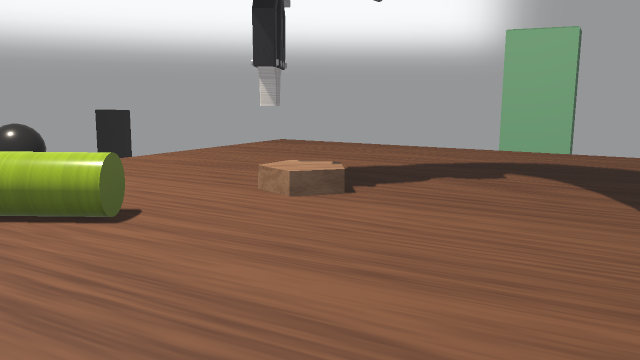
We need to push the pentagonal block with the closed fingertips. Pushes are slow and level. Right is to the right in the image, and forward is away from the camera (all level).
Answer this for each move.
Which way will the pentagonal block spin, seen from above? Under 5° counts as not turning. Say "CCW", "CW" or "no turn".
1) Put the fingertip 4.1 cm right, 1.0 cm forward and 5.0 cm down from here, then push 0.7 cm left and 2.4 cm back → no turn
